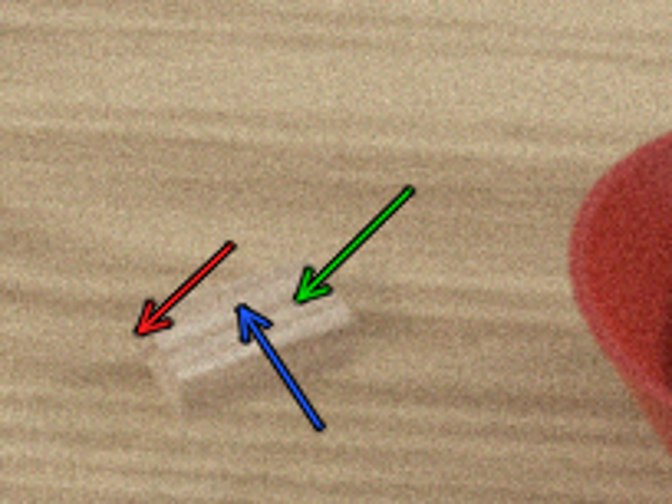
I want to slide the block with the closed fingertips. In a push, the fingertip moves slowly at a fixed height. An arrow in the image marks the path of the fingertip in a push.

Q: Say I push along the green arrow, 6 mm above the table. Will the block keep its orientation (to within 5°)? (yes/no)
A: yes
